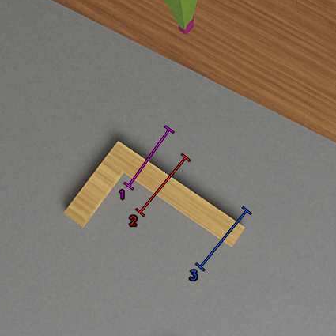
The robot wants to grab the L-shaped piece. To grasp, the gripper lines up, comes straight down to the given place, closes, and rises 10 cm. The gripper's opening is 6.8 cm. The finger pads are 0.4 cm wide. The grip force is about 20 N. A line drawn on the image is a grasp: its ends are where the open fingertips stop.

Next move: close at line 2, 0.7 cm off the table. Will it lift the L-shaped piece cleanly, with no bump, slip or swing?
Yes
